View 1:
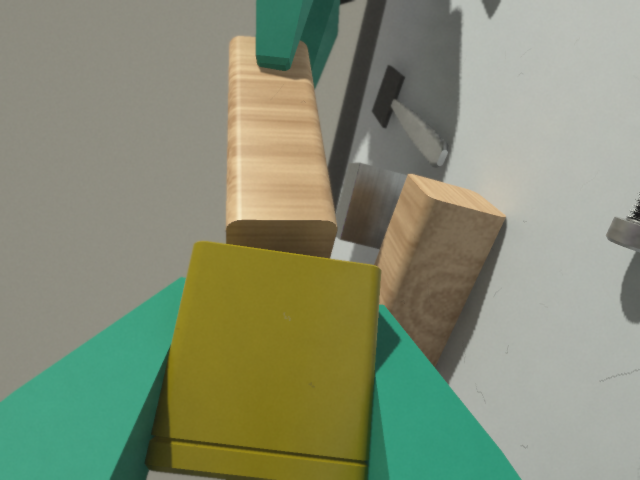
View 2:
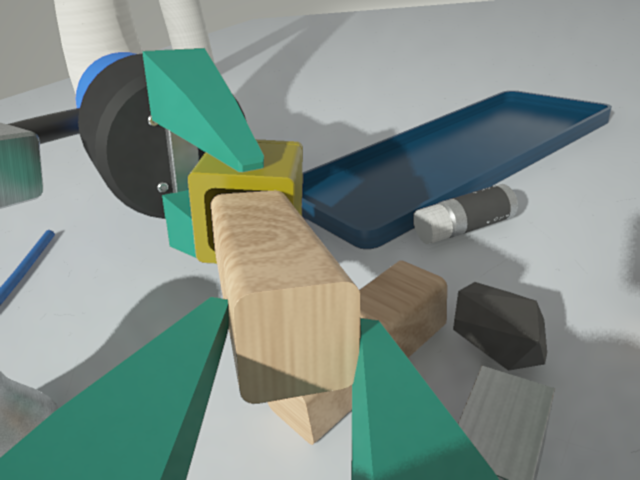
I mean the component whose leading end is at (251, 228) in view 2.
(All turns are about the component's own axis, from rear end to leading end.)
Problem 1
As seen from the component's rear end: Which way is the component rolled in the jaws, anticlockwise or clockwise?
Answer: Anticlockwise
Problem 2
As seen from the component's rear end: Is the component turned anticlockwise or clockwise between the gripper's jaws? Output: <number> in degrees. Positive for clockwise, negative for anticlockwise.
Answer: -9
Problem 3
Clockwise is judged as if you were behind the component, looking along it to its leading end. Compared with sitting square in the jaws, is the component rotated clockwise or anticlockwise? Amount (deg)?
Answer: 9° anticlockwise
